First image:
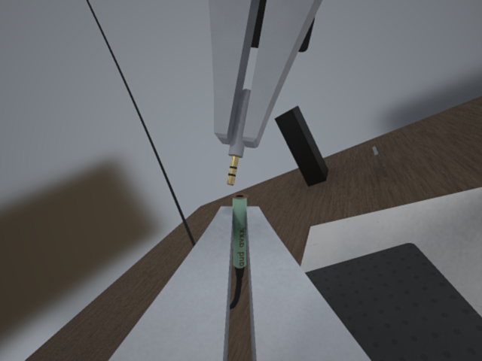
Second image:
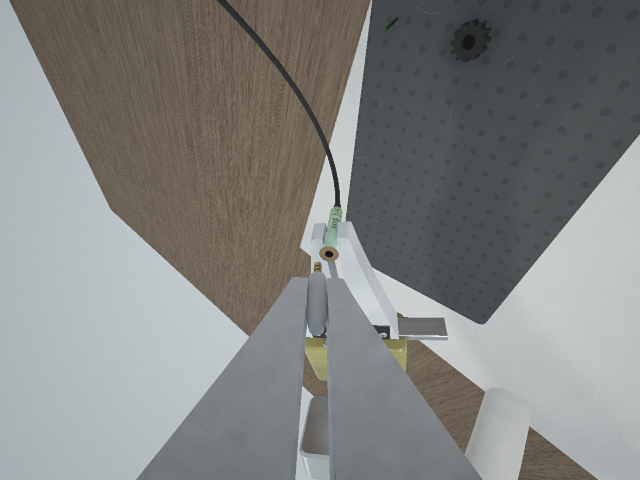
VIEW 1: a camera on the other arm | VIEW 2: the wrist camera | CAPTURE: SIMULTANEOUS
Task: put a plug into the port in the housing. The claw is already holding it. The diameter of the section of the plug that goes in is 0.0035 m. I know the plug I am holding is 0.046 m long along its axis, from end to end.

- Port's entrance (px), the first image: (239, 196)
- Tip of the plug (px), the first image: (230, 185)
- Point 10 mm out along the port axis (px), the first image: (239, 175)
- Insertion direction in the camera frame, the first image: [0.00, 0.98, 0.21]
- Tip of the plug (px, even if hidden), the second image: (317, 264)
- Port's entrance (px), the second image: (329, 254)
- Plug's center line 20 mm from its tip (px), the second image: (317, 286)
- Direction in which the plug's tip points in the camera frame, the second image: [0.01, -0.35, 0.94]
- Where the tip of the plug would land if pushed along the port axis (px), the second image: (319, 256)
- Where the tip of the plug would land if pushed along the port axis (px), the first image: (230, 196)

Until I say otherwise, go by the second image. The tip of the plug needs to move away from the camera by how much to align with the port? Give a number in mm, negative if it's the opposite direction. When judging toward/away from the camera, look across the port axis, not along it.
-2

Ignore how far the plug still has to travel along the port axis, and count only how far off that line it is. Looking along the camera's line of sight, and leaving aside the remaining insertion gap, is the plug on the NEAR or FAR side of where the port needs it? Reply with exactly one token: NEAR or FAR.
FAR

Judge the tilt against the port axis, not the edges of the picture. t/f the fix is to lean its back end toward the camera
false

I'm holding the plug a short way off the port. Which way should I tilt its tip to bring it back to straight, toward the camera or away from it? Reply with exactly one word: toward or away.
toward

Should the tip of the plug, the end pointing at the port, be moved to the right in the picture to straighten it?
Yes

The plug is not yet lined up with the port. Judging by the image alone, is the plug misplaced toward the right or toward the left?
Toward the left

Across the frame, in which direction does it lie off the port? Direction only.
left
